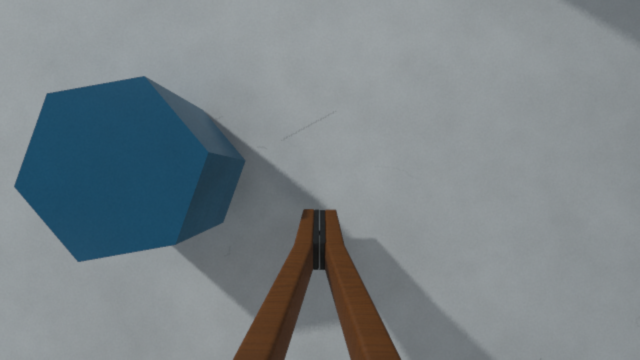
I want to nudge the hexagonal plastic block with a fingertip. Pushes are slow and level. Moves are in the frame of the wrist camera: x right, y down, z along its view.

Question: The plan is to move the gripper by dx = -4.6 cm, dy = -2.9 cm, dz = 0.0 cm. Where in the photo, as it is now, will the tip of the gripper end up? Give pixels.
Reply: (217, 158)

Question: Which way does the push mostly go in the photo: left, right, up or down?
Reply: left

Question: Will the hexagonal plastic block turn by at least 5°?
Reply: Yes

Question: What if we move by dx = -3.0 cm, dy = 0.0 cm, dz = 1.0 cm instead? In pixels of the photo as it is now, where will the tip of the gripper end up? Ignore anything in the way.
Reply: (259, 219)

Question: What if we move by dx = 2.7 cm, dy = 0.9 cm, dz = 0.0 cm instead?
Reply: (380, 241)

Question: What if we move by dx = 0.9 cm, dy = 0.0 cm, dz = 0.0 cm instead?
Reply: (339, 222)
